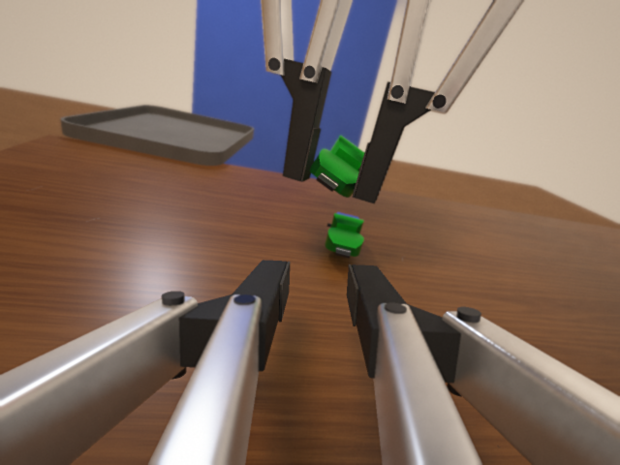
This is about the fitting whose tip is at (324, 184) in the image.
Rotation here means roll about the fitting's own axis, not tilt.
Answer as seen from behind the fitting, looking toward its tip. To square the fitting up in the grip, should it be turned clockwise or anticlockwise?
clockwise
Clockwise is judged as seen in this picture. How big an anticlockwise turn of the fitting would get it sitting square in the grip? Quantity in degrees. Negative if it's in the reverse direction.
20
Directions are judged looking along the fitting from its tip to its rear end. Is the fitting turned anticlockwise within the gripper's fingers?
no
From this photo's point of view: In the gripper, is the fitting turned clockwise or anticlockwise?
clockwise
